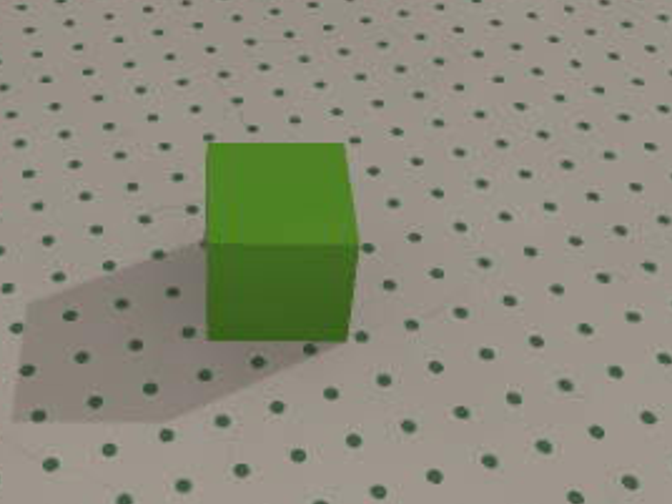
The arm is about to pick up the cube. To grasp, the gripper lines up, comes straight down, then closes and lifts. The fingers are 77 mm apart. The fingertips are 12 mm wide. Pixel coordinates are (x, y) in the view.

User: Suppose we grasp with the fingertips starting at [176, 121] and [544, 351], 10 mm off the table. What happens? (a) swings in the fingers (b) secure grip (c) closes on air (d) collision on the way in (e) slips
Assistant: e
